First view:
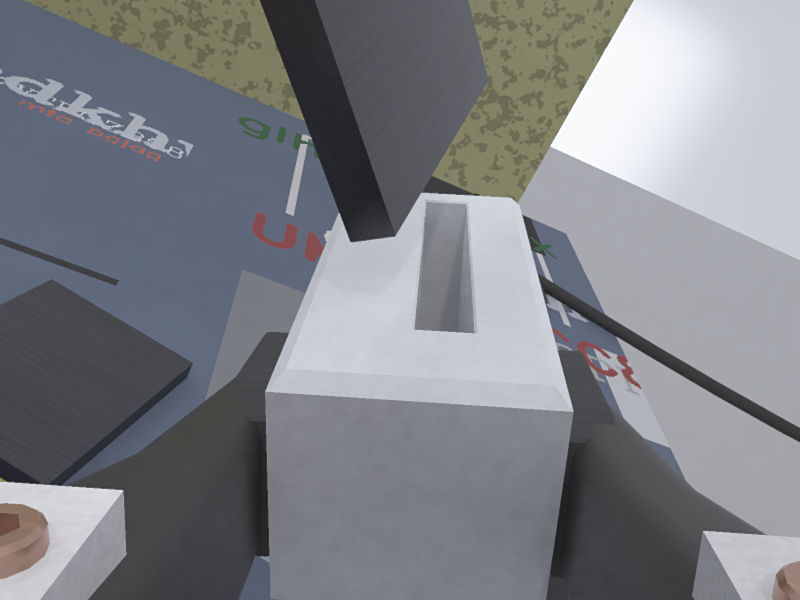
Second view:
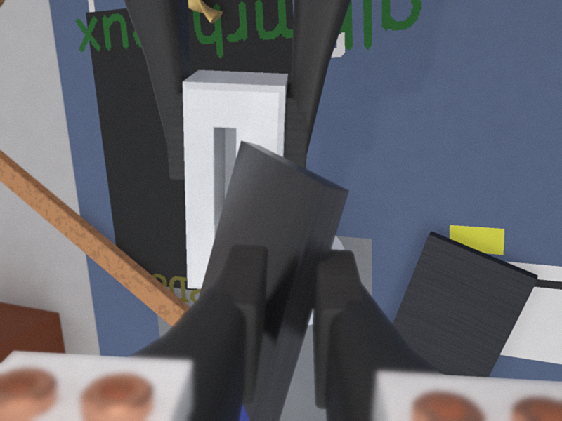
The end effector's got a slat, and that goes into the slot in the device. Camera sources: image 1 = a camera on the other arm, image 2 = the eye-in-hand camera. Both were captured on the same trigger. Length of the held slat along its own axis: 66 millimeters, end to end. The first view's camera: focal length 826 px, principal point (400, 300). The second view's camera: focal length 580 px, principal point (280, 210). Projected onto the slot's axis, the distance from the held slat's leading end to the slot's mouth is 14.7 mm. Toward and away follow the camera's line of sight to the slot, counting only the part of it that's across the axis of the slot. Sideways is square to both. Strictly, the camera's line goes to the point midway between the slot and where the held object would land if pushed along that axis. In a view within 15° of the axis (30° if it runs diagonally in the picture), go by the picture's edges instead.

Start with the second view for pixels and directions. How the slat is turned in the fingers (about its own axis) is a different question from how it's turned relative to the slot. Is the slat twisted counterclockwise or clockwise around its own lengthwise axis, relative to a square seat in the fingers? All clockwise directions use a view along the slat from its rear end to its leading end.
clockwise
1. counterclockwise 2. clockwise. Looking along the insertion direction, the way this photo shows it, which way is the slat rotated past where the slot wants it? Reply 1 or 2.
2
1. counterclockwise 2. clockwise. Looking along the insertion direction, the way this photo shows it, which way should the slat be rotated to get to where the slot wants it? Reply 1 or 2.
1
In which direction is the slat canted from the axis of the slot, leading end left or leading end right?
left
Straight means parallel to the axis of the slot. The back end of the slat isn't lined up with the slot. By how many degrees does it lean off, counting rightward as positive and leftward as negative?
+16°
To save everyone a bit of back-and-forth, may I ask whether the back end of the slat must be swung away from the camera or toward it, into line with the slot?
Away
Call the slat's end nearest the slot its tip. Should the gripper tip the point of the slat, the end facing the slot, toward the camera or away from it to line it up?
Toward the camera
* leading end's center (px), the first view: (431, 149)
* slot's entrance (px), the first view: (445, 253)
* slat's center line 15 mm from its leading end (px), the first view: (398, 40)
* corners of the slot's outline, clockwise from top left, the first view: (426, 200), (466, 202), (474, 332), (414, 328)
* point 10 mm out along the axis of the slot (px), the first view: (450, 184)
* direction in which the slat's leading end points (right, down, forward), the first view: [0.29, 0.83, 0.47]
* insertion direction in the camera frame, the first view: [-0.04, 0.92, 0.40]
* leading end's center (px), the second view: (227, 223)
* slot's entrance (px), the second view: (224, 205)
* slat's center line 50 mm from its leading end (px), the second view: (276, 282)
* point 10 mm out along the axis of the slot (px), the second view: (220, 217)
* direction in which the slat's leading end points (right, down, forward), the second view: [-0.29, -0.24, 0.93]
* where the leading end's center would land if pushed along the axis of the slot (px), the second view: (233, 206)
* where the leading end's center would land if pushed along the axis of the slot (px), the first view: (425, 252)
